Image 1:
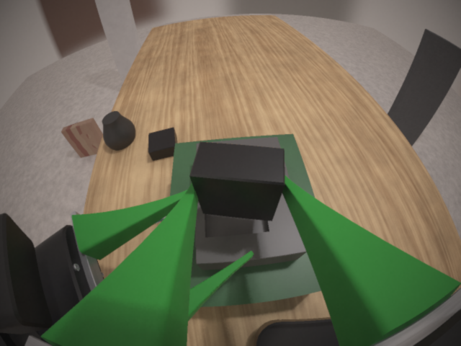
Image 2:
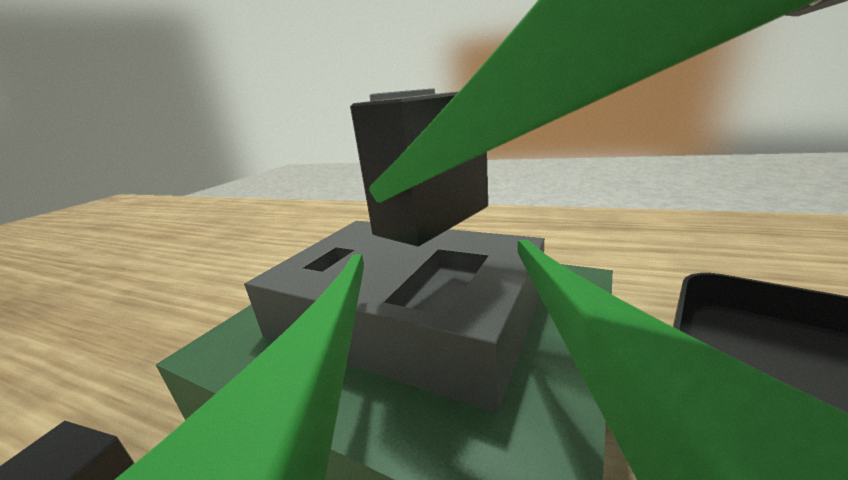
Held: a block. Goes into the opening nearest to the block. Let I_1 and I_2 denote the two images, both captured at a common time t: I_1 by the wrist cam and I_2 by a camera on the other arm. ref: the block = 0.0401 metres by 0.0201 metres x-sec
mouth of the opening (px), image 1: [236, 219]
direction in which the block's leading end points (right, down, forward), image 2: [0.09, 0.91, 0.40]
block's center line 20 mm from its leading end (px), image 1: [239, 185]
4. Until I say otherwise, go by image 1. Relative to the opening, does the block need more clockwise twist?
No.
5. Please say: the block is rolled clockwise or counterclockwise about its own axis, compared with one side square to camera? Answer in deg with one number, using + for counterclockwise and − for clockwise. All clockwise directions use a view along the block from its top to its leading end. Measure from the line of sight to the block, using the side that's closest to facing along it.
-7
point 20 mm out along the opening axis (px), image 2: [436, 225]
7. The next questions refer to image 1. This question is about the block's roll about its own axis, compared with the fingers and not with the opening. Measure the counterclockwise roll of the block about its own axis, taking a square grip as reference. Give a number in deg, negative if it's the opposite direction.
-13
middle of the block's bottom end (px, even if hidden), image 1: [239, 202]
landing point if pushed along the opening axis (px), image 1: [239, 216]
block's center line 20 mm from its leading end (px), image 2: [428, 164]
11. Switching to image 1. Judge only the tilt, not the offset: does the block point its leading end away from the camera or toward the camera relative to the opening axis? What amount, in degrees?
0°
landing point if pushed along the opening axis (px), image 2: [439, 272]
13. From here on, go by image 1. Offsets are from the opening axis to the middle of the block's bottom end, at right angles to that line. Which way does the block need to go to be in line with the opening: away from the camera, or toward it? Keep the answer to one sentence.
It needs to go toward the camera.
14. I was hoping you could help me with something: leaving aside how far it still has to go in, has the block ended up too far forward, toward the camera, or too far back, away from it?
back
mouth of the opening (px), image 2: [441, 276]
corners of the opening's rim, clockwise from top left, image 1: [204, 206], [264, 201], [269, 231], [205, 237]
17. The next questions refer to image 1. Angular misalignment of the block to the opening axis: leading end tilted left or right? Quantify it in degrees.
0°
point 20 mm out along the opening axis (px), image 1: [235, 206]
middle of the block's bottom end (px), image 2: [434, 221]
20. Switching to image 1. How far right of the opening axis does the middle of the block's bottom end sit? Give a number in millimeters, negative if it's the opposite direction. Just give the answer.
+2.3
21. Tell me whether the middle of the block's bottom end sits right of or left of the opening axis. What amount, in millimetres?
2.3 mm right
